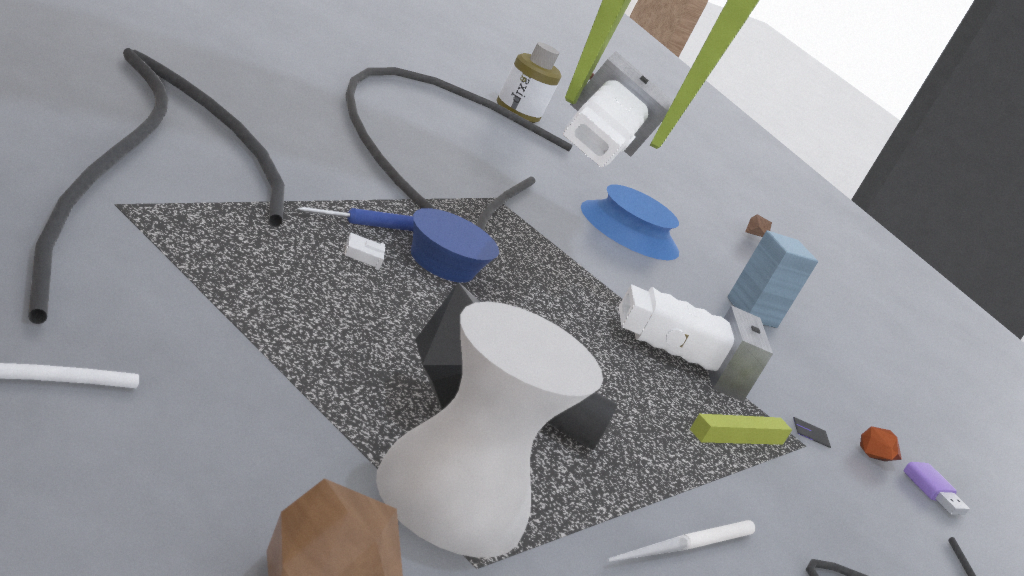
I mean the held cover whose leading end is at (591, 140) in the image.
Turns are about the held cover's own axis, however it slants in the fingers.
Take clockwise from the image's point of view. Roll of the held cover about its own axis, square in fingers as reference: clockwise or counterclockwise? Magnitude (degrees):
13° clockwise
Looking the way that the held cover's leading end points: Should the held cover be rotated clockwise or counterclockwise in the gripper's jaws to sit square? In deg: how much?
13° clockwise
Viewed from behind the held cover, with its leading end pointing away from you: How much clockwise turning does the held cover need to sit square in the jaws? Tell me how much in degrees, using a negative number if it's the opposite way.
13
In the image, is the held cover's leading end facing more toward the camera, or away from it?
Toward
